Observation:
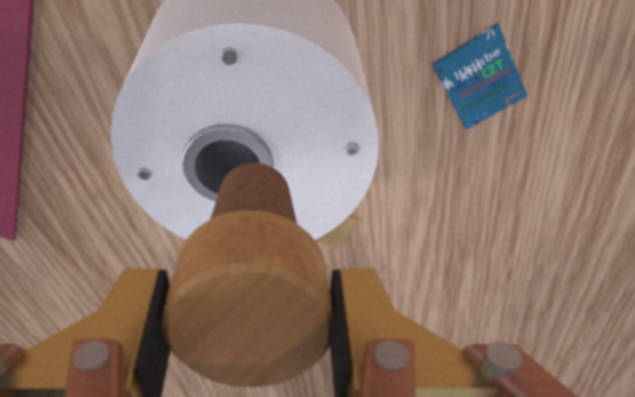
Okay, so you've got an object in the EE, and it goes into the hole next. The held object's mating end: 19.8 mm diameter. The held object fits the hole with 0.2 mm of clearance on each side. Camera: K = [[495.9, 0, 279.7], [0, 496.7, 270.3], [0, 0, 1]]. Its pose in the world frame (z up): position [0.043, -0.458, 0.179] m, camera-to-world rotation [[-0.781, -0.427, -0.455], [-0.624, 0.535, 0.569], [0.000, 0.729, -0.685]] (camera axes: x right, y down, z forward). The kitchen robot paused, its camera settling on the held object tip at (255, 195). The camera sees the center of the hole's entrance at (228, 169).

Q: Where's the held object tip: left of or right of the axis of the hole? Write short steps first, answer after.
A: Leading end at (255, 195), hole at (228, 169)
Gap along the axis ≈ 32.6 mm
Pushed straight in, it lands at (259, 122)
Its miss has a component of 26.7 px right
Scale that way ≈ 3.46 px/mm
Offset = 26.7 / 3.46 = 7.7 mm
So: right

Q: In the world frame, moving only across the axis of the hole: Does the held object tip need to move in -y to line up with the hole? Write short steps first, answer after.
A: Move right ≈ -7.7 mm, along [-0.86, -0.51, 0.00]
Move away from the camera ≈ 17.0 mm, along [-0.51, 0.86, 0.00]
y: -7.7 × -0.51 + 17.0 × 0.86 = 18.5 mm
So: no

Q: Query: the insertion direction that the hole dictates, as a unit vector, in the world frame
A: [0.00, 0.00, -1.00]

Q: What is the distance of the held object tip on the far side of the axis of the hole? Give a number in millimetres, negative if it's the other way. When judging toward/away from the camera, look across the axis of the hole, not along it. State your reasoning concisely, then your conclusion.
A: Leading end at (255, 195), hole at (228, 169)
Gap along the axis ≈ 32.6 mm
Pushed straight in, it lands at (259, 122)
Its miss has a component of 50.4 px toward the camera
Scale that way ≈ 2.97 px/mm
Offset = 50.4 / 2.97 = 17.0 mm
So: -17.0

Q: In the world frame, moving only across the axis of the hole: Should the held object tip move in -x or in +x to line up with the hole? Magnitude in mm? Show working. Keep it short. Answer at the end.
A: Move right ≈ -7.7 mm, along [-0.86, -0.51, 0.00]
Move away from the camera ≈ 17.0 mm, along [-0.51, 0.86, 0.00]
x: -7.7 × -0.86 + 17.0 × -0.51 = -2.0 mm
So: -x, 2.0 mm

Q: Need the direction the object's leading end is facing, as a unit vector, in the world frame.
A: [-0.09, 0.13, -0.99]

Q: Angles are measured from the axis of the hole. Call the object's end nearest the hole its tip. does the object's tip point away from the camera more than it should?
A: yes

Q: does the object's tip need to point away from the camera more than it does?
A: no

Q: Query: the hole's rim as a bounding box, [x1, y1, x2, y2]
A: [194, 140, 261, 196]

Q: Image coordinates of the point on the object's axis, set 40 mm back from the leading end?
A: (249, 310)

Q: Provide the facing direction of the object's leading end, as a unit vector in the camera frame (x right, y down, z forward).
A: [-0.02, -0.61, 0.79]

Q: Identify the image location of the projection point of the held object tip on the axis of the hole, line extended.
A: (218, 244)
